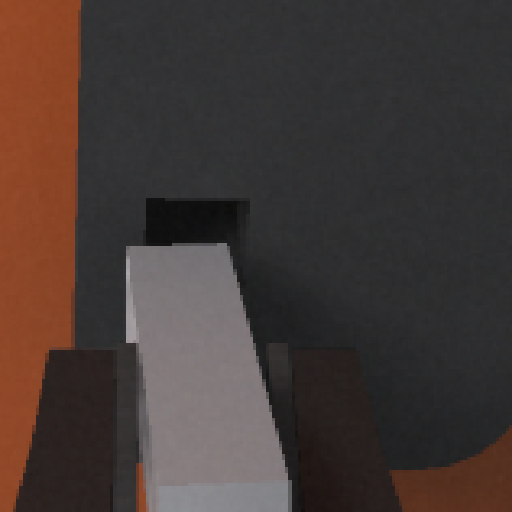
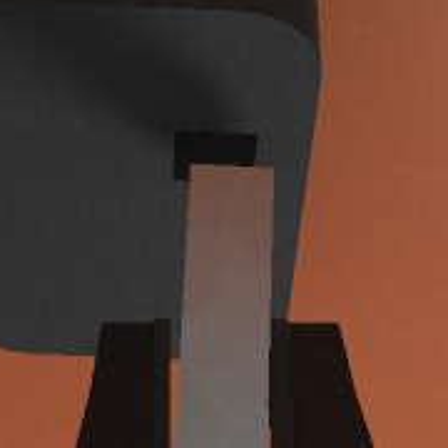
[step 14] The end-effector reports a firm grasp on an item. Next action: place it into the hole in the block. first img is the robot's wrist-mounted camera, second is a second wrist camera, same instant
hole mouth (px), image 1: [195, 242]
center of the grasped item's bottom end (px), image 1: [177, 294]
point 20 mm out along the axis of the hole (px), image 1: [210, 409]
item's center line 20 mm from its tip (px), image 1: [199, 410]
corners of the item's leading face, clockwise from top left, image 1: [125, 247], [227, 243], [228, 341], [127, 345]
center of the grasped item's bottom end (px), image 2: [231, 181]
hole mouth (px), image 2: [214, 157]
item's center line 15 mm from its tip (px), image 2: [225, 334]
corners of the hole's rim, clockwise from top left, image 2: [175, 130], [258, 134], [252, 183], [172, 180]
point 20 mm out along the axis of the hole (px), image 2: [212, 336]
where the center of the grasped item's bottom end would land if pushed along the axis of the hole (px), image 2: [231, 147]
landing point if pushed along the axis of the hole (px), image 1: [174, 262]
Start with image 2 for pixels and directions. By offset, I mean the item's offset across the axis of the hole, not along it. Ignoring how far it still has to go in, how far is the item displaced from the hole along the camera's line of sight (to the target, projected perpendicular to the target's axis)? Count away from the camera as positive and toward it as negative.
-2 mm
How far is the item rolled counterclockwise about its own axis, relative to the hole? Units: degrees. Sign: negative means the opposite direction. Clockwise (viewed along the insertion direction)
1.9
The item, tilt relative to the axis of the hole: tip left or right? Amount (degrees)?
right, 2.2°
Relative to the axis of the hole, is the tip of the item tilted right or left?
right
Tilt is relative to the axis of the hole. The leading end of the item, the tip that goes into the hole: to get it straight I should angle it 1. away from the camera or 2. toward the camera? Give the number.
1
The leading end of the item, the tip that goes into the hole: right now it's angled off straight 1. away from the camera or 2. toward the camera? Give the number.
2
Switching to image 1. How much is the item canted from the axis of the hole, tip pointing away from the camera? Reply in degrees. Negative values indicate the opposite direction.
13.5
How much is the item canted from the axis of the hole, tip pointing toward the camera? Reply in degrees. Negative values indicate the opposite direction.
-13.5
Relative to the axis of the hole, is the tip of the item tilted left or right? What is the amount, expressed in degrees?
left, 2.9°
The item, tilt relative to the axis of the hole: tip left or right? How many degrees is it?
left, 2.9°
